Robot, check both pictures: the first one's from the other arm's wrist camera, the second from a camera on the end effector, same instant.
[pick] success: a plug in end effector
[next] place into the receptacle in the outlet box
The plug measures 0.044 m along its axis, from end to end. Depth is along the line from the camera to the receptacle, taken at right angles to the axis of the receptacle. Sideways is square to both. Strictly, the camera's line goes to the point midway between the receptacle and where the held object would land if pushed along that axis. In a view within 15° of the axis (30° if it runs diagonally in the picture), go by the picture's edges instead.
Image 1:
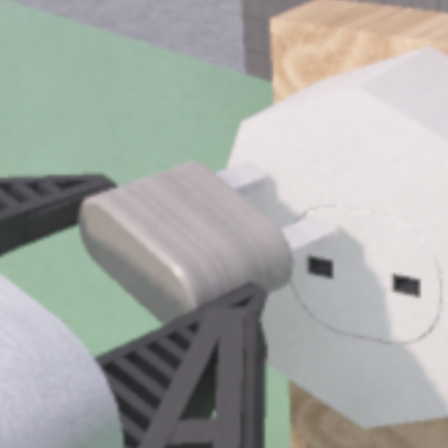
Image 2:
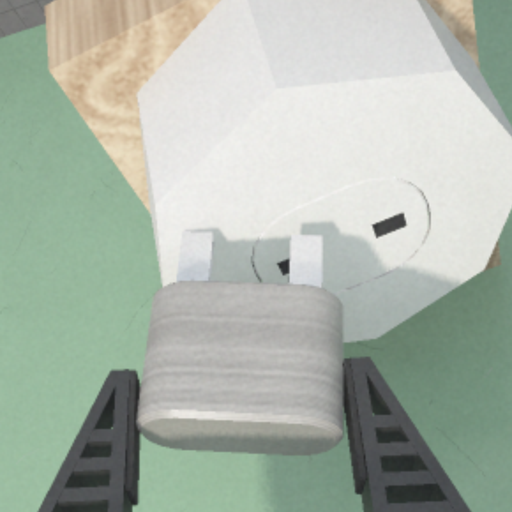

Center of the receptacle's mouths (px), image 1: (362, 276)
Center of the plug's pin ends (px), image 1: (290, 201)
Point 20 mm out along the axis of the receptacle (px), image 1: (318, 311)
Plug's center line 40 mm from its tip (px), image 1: (148, 259)
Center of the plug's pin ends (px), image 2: (252, 237)
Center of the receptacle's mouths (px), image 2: (341, 244)
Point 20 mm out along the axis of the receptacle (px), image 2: (365, 315)
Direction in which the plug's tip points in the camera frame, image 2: [0.07, -0.90, 0.42]
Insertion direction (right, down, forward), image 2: [-0.17, -0.84, 0.52]
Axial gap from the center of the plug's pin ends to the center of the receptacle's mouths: 3.6 mm
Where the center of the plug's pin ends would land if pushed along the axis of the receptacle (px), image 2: (249, 225)
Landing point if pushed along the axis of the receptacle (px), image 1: (299, 196)
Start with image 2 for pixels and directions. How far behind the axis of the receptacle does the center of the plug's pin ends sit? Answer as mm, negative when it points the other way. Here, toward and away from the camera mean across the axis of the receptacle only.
-14.7
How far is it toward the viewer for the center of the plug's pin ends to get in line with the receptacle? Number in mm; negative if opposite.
-14.7
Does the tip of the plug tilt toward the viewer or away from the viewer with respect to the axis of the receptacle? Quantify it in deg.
Toward, 3°
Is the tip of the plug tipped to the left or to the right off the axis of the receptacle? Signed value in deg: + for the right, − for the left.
+15
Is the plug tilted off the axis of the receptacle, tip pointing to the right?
Yes
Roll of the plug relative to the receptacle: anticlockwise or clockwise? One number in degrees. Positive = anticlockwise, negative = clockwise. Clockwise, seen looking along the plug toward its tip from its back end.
-20
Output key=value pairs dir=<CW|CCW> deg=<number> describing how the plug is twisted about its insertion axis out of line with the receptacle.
dir=CW deg=20
